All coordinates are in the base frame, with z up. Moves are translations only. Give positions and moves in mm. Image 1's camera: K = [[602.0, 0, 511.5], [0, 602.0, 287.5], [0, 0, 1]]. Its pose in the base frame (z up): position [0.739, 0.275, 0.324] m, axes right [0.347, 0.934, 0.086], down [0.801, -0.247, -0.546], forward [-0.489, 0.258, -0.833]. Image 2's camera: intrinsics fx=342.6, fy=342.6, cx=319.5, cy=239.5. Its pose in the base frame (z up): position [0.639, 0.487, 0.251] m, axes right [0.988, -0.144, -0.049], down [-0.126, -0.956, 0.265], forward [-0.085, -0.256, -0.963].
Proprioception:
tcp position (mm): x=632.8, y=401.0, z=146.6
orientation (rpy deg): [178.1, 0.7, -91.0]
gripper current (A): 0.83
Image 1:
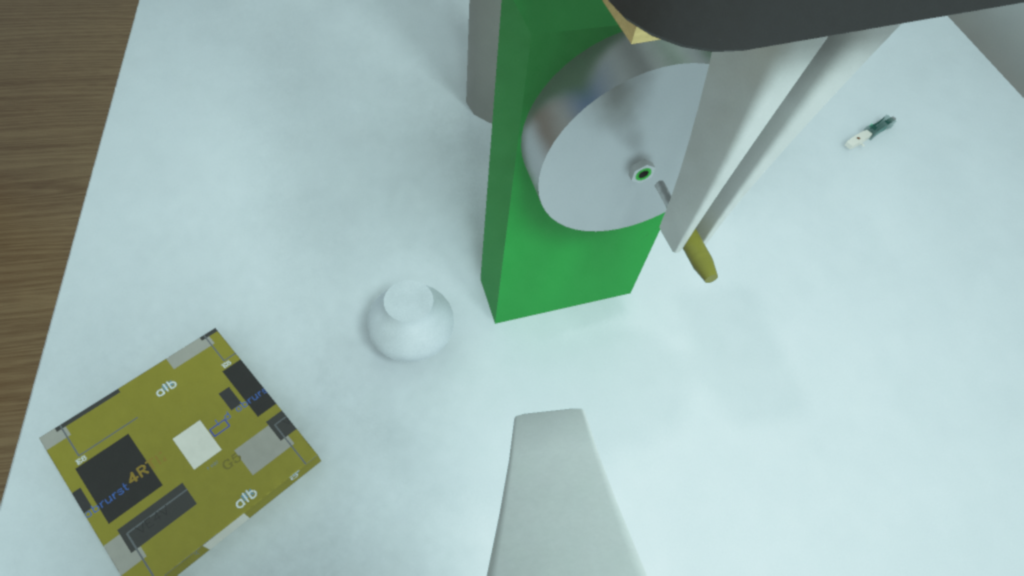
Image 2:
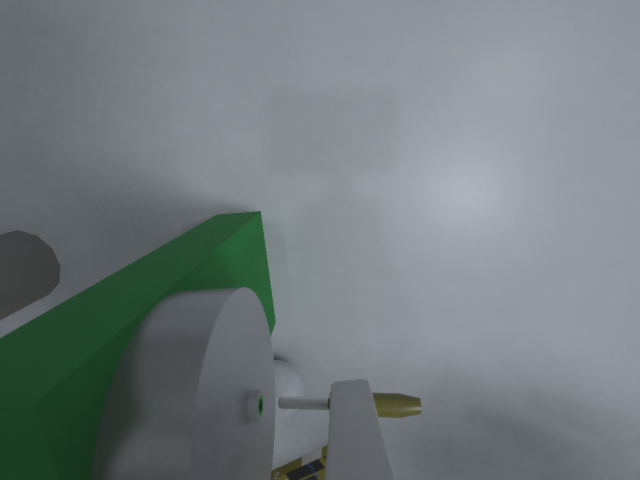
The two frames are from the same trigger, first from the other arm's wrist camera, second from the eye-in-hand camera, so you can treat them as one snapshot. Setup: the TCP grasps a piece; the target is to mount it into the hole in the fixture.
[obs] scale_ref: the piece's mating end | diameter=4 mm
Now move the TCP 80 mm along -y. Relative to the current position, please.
x=0.0, y=-80.0, z=0.0
